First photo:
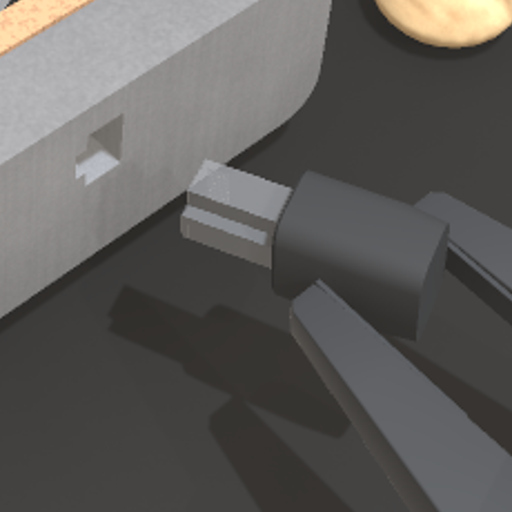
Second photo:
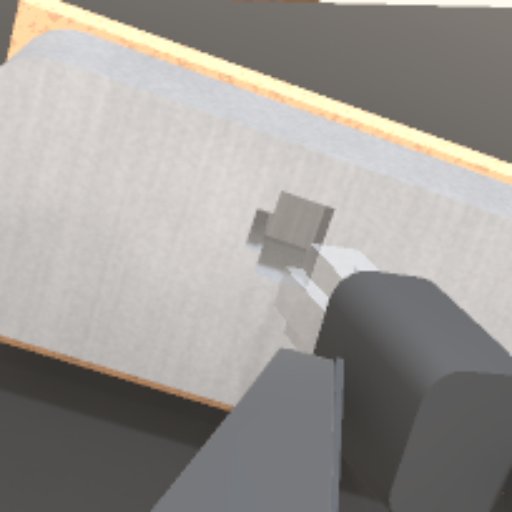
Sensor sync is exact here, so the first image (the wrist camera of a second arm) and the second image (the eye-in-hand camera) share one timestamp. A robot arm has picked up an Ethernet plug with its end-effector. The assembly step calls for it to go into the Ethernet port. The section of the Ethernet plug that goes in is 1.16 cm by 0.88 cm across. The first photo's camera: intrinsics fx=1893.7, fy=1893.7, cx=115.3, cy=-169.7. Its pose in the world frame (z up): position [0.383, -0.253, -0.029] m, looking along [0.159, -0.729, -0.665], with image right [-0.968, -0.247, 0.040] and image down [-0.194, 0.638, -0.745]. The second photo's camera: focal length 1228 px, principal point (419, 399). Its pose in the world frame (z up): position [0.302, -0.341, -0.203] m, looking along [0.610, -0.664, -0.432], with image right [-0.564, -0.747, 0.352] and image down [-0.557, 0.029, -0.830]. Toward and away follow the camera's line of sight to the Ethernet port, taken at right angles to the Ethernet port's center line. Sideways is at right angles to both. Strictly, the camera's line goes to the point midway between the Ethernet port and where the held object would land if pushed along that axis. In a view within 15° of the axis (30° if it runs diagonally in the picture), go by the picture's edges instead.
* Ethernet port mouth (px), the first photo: (104, 149)
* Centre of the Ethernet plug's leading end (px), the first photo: (196, 198)
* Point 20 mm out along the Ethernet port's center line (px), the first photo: (191, 231)
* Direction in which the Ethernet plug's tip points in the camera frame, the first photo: [-0.90, -0.25, 0.36]
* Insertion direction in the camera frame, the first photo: [-0.65, -0.52, 0.55]
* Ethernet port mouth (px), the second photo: (293, 242)
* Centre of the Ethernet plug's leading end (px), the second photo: (320, 290)
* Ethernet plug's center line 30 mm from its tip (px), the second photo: (430, 412)
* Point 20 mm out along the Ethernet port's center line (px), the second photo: (284, 303)
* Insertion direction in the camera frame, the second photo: [-0.04, -0.47, 0.88]
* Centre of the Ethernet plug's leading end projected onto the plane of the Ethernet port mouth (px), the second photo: (325, 239)
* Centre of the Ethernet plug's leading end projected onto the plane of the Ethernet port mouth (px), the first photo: (123, 130)
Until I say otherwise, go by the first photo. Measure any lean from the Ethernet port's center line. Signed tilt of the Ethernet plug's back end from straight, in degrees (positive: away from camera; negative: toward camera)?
+7°
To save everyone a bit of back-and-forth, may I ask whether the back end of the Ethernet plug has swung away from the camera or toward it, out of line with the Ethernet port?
Away
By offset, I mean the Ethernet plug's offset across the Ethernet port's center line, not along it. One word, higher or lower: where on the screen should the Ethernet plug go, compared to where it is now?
lower
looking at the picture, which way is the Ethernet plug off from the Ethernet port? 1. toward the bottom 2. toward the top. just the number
2
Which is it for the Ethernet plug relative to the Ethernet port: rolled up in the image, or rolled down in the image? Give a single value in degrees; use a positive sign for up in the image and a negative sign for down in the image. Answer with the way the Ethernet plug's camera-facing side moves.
-2
